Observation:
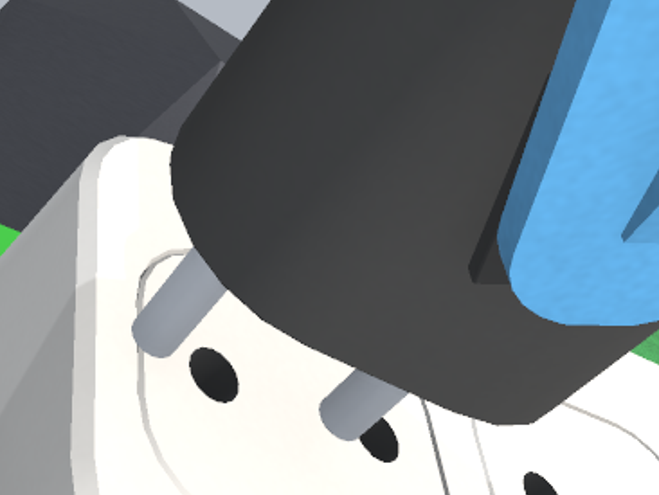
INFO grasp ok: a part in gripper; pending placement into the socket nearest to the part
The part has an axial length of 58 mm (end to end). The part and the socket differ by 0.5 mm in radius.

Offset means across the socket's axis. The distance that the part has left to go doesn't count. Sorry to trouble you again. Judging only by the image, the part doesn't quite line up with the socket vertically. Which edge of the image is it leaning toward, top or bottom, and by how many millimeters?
Top, 4.4 mm
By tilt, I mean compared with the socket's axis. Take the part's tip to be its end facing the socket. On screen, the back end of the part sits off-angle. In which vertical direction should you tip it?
Down
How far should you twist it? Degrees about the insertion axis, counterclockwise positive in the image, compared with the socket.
+9
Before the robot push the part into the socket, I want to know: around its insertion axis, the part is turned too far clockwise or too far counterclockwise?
Too far clockwise
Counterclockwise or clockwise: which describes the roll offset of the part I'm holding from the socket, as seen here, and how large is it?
Clockwise, 9°.
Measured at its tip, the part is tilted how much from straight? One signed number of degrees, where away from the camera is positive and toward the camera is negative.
+2°
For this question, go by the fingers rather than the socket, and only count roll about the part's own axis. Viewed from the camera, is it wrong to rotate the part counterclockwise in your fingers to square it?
No
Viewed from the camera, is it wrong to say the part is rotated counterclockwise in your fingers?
Yes
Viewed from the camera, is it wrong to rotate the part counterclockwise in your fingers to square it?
No
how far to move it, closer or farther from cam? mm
farther, 5.6 mm
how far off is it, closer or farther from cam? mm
closer, 5.6 mm
